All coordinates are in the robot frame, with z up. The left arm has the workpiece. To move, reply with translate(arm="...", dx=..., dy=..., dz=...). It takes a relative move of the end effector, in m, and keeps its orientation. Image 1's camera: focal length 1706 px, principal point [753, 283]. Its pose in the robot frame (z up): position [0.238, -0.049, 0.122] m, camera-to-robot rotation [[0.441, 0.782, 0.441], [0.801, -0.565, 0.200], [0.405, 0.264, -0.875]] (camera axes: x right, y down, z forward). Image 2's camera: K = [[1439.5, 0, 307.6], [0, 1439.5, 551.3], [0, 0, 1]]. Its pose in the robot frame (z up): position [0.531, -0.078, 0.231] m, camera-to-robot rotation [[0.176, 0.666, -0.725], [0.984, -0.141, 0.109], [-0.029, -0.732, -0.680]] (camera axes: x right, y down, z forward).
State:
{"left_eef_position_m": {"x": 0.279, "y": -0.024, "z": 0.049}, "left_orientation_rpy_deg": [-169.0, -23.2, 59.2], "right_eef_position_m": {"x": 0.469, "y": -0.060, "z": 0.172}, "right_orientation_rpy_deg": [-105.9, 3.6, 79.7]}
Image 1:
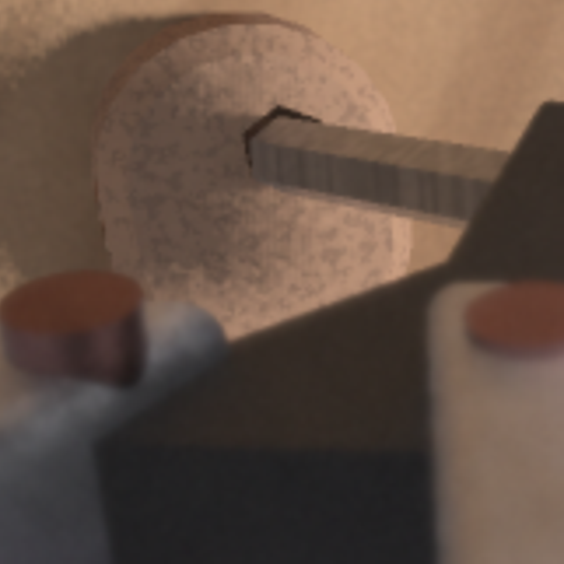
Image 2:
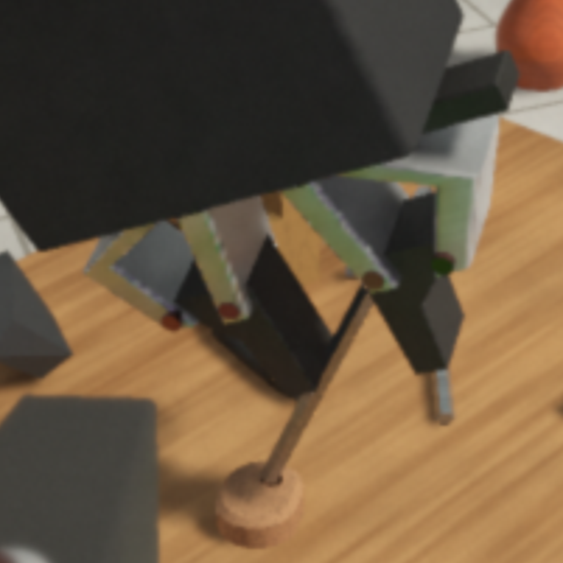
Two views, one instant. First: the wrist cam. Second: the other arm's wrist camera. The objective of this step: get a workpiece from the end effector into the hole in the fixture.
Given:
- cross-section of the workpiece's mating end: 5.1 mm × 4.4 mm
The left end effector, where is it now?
{"x": 0.279, "y": -0.024, "z": 0.049}
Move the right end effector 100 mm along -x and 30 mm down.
translate(arm="right", dx=-0.100, dy=0.000, dz=-0.030)
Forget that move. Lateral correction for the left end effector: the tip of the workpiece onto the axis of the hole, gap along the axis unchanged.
translate(arm="left", dx=0.000, dy=0.001, dz=0.000)
